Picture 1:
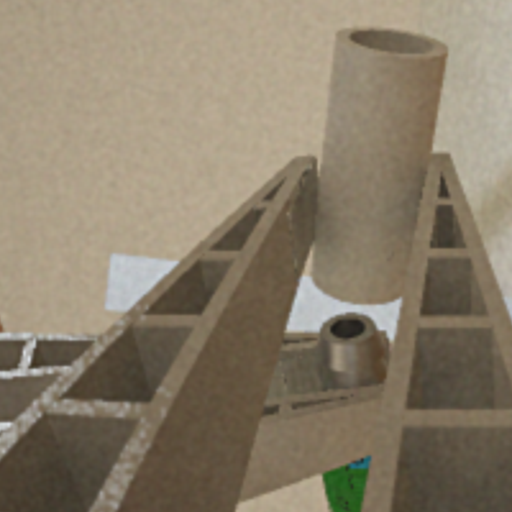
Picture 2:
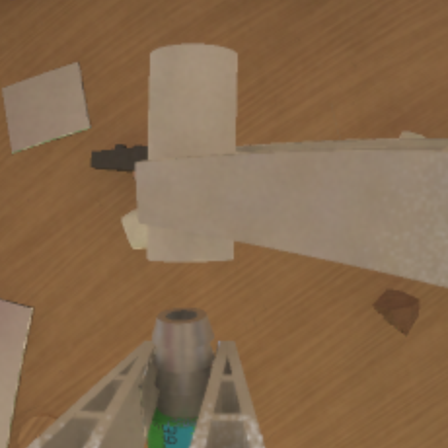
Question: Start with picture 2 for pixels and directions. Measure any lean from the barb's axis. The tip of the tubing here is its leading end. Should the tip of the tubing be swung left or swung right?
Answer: It should be swung right.
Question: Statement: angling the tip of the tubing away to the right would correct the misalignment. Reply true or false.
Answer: true
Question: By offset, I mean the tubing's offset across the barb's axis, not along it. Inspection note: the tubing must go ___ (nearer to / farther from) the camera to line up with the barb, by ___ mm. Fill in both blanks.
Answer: Nearer to, 3.3 mm
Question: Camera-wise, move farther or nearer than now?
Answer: Nearer
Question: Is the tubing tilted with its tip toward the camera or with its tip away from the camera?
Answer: It's tilted 11° with its tip toward the camera.
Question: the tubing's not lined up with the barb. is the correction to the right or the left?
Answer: to the left
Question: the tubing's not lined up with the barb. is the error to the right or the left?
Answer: to the right
